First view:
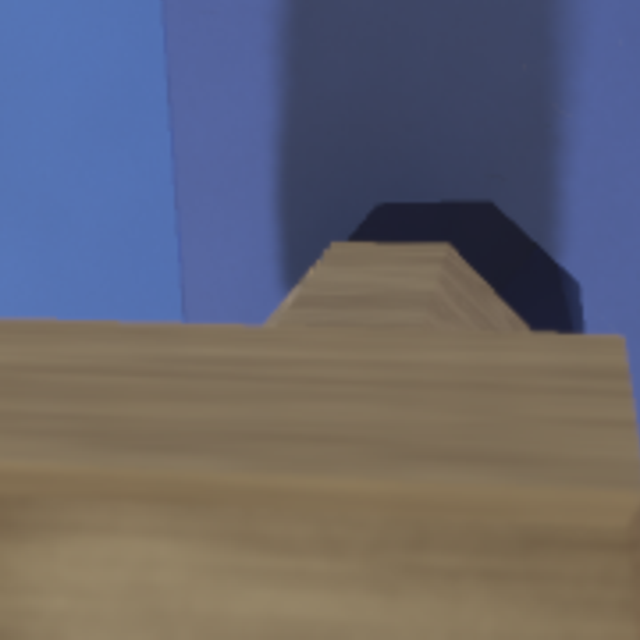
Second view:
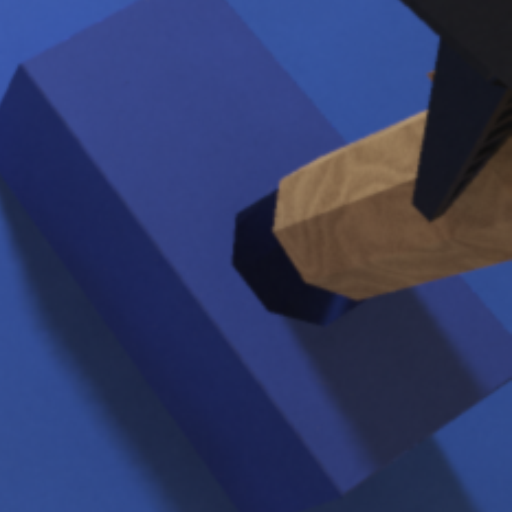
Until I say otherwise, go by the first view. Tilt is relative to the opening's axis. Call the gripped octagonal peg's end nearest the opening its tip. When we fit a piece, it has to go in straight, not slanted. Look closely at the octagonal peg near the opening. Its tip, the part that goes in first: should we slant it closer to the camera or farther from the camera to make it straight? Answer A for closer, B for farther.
A

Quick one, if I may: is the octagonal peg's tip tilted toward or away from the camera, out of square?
Away

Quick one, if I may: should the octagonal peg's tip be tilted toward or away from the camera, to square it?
Toward

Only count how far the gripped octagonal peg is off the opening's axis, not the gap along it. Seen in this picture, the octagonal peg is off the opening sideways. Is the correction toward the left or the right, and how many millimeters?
Toward the right, 4.7 mm

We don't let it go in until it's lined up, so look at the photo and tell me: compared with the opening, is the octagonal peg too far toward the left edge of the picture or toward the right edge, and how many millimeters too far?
Toward the left edge, 4.7 mm

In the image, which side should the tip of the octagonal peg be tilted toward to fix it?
Left

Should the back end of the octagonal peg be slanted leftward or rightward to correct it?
It should be slanted rightward.

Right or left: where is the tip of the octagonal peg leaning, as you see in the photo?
right
